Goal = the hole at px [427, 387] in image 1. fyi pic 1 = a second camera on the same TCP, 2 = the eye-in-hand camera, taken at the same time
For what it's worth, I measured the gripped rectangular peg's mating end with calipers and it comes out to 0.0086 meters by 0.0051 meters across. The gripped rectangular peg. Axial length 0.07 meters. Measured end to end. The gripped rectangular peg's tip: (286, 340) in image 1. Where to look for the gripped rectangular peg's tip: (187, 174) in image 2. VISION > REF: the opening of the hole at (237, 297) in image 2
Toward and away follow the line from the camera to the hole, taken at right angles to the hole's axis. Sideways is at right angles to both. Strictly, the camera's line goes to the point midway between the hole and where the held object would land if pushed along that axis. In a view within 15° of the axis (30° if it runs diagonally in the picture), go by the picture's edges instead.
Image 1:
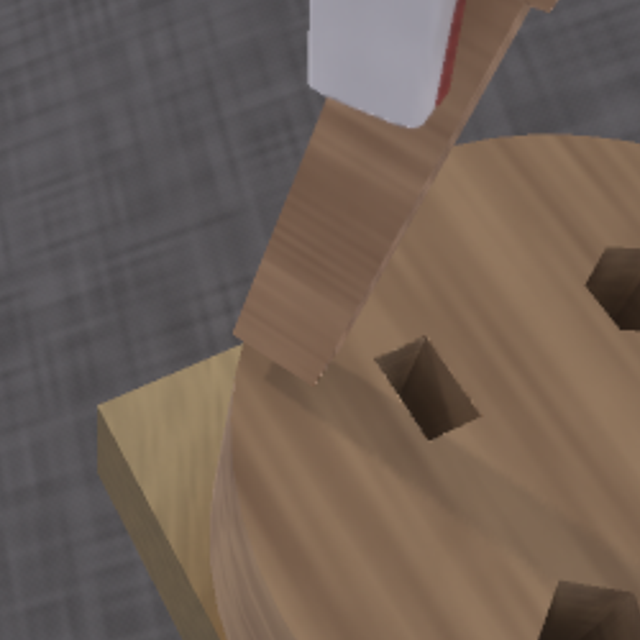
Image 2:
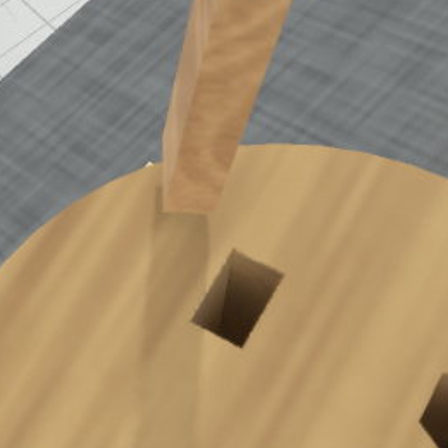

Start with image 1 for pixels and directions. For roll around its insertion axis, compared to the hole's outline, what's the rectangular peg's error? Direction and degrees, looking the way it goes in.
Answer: Counterclockwise 29°
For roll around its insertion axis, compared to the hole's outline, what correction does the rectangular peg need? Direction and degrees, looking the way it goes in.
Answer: Clockwise 29°
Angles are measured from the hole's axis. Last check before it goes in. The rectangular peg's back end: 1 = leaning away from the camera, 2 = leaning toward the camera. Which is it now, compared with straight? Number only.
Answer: 1
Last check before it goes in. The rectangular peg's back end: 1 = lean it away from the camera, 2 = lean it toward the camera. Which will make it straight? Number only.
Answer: 2
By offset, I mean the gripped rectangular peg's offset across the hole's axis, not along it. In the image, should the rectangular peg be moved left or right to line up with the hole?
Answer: Right
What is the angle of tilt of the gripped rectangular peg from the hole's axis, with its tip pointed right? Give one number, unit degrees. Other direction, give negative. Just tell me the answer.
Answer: -6
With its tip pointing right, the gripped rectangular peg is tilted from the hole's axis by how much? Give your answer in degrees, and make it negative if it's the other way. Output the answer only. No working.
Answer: -6
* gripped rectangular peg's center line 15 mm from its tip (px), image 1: (332, 246)
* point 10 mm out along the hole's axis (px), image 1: (454, 331)
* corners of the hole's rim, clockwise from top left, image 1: (374, 358), (426, 336), (481, 415), (429, 440)
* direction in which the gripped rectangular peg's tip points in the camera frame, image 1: [-0.15, 0.53, 0.83]
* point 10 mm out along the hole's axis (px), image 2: (246, 252)
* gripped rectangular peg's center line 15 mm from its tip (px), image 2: (208, 103)
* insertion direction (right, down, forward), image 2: [0.09, 0.49, 0.87]
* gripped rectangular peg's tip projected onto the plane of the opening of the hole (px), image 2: (186, 187)
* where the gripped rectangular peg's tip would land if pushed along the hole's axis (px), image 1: (283, 355)
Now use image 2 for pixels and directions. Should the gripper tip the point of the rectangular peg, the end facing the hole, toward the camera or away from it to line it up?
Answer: Toward the camera
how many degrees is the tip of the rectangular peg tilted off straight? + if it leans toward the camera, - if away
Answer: -4°
